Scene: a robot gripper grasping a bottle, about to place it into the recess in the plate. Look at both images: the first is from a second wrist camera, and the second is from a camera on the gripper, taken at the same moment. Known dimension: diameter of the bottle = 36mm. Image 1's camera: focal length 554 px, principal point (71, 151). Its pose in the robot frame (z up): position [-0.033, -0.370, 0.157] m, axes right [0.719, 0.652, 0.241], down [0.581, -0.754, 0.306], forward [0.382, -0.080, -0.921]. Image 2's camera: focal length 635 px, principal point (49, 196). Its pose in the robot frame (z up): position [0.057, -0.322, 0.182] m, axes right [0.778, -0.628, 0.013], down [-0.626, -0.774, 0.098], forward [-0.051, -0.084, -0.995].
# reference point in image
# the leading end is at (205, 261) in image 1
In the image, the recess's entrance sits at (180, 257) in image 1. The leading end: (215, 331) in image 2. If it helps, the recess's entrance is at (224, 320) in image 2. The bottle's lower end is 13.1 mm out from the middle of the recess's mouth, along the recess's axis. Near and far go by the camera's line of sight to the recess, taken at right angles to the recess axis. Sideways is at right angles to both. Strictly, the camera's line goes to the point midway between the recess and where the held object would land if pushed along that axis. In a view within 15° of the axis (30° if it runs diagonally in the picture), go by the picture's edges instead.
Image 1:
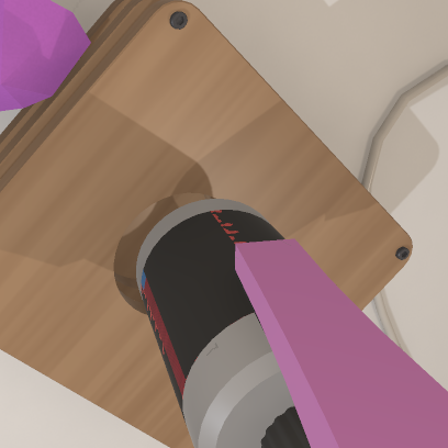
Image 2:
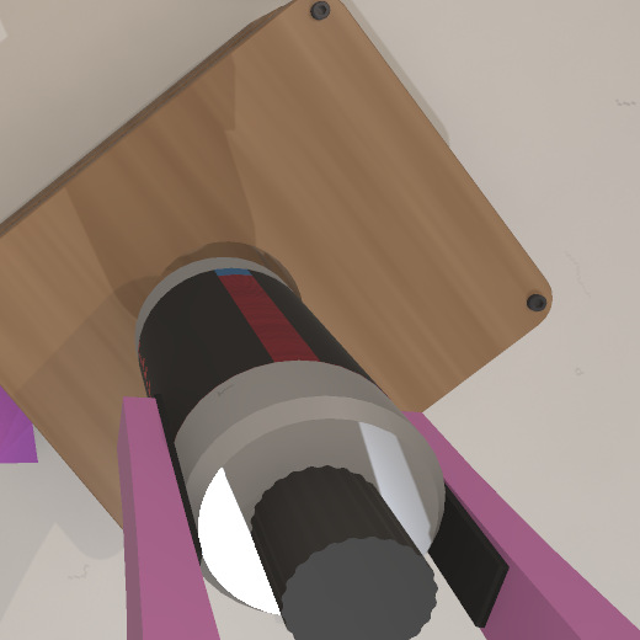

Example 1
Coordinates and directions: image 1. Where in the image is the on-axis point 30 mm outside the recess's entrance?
(236, 322)
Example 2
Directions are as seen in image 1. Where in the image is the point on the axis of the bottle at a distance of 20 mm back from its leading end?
(234, 308)
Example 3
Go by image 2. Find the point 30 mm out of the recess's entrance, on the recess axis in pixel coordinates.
(269, 365)
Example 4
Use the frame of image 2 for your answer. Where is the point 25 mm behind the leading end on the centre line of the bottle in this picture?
(249, 395)
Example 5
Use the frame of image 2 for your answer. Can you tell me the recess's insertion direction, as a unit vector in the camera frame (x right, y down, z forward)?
[-0.01, -0.10, 1.00]
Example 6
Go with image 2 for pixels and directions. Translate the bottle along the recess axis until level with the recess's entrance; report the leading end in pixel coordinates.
(200, 314)
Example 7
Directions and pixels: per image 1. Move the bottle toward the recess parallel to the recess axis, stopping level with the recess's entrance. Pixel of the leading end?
(183, 238)
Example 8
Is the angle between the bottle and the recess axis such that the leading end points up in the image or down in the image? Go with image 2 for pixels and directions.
up
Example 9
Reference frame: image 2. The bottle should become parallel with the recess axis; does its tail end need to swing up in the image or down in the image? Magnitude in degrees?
9° up
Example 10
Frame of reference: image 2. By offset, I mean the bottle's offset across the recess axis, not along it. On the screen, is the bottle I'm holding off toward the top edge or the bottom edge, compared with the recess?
top
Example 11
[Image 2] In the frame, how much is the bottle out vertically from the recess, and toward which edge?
1 mm, toward the top edge
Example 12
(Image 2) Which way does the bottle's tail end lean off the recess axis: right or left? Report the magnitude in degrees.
1° left
